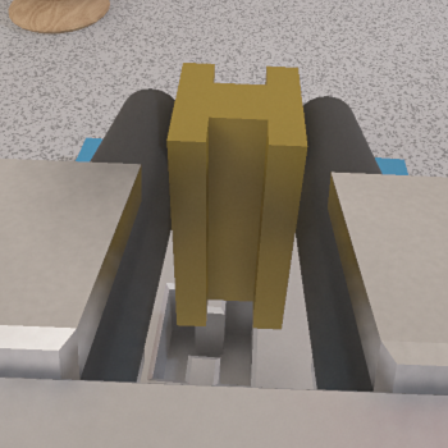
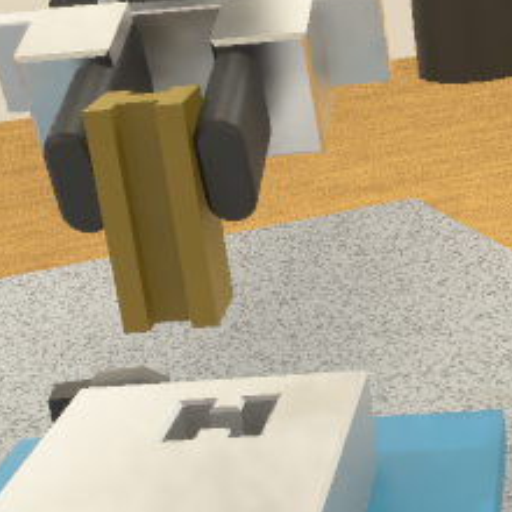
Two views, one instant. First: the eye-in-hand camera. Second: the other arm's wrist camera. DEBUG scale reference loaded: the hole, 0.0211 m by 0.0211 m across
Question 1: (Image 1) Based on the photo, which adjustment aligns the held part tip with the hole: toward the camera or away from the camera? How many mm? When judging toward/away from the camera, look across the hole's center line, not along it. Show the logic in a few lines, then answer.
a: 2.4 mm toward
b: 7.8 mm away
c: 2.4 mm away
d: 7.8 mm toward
Image 1: lower end at (231, 280), hole at (207, 331)
Image 2: lower end at (180, 314), hole at (219, 417)
Let g be the gap along the axis, d the offset away from image 1's camera, and s the offset to the right in image 1
s ≈ 4.9 mm
In image 1 it looks 9.0 mm out along the axis: 0.49 g + 0.87 d - 0.03 s = 9.0
In image 2 it looks 22.6 mm out along the axis: 0.93 g - 0.36 d + 0.07 s = 22.6
Solving: g = 23.0 mm, d = -2.4 mm
So: c
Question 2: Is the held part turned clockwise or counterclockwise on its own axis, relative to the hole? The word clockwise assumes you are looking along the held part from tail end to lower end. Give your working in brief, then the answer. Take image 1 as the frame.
Across its lower end, its midline runs from (182, 278) to (279, 282)
Matched to the hole, that would run from (183, 277) to (279, 284)
So it's rolled about 2° counterclockwise
So: counterclockwise
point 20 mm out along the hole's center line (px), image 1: (207, 278)
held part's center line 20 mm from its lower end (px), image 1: (234, 213)
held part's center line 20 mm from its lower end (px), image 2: (164, 222)
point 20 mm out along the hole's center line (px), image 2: (204, 329)
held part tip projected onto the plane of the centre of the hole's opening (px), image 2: (197, 414)
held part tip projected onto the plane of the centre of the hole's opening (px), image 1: (228, 342)
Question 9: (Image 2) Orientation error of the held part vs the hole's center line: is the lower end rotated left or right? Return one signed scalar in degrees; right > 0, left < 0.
0
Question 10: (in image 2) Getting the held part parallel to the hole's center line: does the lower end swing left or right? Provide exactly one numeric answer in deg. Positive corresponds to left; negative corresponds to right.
0
